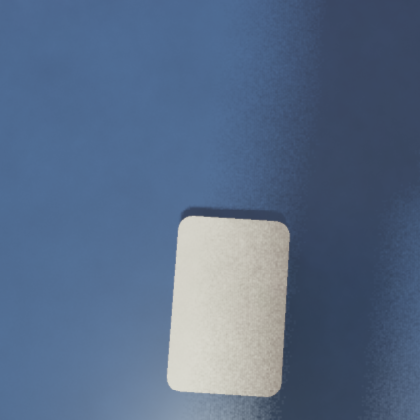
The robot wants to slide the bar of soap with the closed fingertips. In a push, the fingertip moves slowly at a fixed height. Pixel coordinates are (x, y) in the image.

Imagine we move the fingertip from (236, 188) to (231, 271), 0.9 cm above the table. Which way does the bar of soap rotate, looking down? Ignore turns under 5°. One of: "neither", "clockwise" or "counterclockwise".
neither
